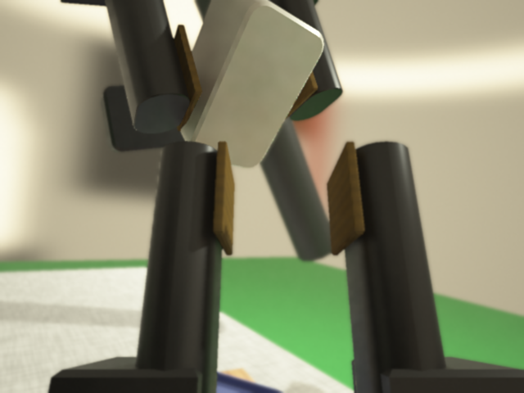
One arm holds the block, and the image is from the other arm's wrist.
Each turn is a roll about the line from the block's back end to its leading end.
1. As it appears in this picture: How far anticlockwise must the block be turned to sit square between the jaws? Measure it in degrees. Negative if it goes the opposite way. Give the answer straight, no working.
19.7

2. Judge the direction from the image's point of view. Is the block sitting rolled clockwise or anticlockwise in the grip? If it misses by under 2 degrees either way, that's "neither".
clockwise

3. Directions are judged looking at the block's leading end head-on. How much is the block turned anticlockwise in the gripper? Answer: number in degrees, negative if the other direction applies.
-19.7
